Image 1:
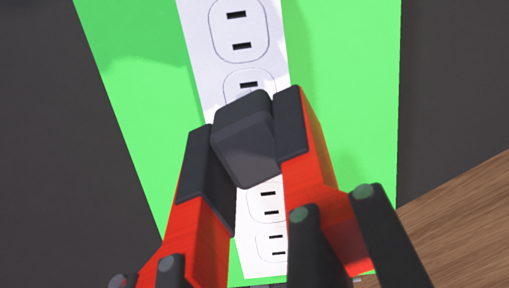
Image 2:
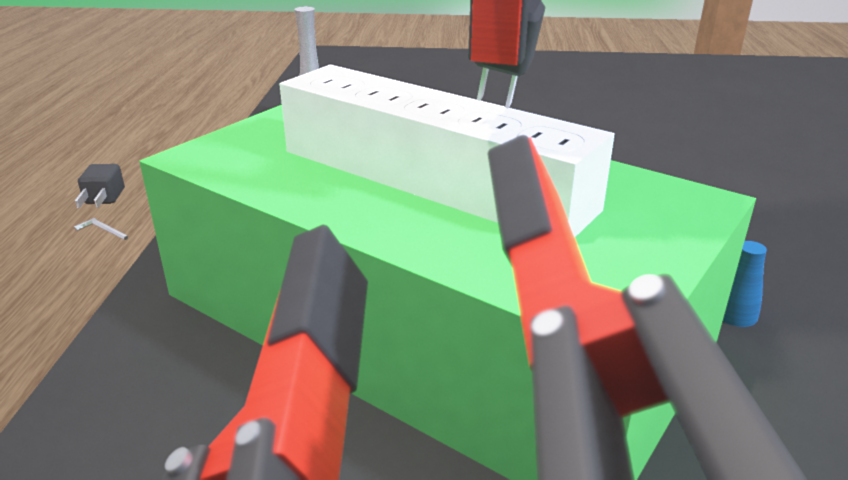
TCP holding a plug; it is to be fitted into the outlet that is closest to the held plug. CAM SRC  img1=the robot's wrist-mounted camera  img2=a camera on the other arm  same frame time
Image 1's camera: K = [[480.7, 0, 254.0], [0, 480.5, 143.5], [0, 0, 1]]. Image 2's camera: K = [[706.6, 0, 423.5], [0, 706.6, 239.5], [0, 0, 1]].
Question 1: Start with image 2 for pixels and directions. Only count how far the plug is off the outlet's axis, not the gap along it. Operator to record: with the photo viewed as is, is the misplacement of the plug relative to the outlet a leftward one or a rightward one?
Rightward

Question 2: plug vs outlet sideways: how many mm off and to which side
1.5 mm, right

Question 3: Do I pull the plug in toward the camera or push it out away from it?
Push it out away from the camera, 1.5 mm.

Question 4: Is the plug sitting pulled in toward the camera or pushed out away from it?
Pulled in toward the camera, 1.5 mm.

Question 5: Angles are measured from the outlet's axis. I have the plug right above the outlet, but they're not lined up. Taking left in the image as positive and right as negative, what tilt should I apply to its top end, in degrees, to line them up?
8°

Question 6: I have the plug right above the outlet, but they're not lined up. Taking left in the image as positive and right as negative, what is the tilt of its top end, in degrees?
-8°

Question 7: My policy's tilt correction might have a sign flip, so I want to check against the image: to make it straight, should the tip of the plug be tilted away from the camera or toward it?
The tip should be tilted toward the camera.

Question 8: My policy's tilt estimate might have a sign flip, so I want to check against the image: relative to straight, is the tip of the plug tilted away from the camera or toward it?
The tip is tilted away from the camera.

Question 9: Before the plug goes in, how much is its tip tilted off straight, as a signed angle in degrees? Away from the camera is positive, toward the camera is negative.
+8°

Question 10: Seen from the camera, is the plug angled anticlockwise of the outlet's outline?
Yes

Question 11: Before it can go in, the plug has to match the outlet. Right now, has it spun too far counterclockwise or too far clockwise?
counterclockwise

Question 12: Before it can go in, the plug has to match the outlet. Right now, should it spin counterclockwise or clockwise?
clockwise
